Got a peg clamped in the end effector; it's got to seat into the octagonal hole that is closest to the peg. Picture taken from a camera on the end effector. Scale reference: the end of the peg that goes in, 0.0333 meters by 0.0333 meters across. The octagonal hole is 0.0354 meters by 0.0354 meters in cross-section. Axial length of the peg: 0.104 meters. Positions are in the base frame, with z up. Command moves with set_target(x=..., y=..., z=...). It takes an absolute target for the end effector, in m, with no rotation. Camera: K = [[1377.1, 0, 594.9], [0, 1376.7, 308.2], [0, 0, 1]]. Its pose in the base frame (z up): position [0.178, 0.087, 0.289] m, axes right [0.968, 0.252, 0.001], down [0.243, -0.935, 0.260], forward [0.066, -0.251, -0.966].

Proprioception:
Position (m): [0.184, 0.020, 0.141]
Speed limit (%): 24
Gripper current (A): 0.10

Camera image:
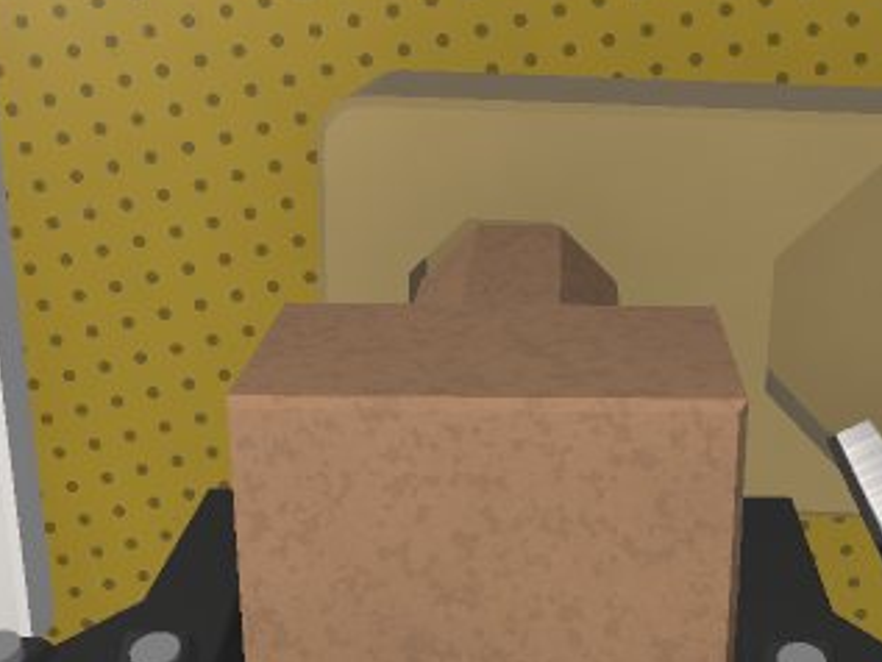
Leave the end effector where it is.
set_target(x=0.184, y=0.020, z=0.141)

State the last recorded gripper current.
0.10 A
